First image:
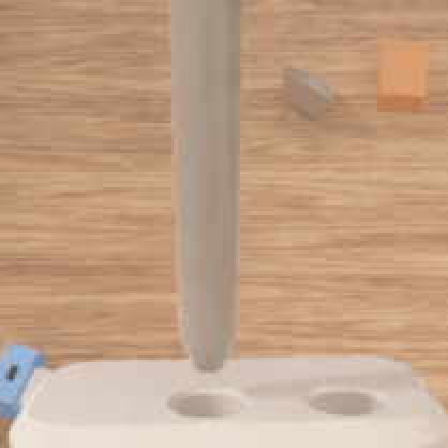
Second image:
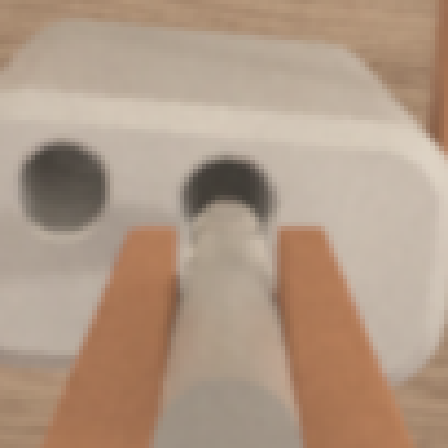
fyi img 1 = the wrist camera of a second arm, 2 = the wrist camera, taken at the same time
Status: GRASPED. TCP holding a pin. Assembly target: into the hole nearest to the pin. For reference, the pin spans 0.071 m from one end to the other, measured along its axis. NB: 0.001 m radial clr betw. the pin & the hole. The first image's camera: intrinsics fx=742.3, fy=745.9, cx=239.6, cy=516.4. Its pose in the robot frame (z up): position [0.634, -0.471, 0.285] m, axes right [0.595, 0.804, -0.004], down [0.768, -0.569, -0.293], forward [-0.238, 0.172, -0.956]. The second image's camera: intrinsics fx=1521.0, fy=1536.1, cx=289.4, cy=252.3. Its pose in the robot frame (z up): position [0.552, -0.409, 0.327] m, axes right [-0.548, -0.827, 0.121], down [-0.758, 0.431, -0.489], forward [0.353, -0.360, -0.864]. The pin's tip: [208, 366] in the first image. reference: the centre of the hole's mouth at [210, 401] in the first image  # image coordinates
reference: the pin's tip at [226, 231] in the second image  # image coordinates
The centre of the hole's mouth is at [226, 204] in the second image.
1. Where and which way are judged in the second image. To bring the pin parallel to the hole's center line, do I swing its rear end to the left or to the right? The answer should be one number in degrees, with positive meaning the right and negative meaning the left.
1

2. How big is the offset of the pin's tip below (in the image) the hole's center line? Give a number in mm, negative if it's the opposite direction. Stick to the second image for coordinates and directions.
2

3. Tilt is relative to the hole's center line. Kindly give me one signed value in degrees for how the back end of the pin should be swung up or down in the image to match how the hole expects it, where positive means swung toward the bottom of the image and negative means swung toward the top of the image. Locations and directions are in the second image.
+6°
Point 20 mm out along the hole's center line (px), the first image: [202, 191]
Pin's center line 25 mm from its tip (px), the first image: [206, 87]
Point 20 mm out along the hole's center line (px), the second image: [232, 262]
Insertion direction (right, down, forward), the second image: [-0.06, -0.24, 0.97]
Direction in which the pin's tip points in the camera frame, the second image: [-0.04, -0.13, 0.99]
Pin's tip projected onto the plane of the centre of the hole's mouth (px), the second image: [226, 222]
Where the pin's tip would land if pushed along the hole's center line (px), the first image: [209, 396]
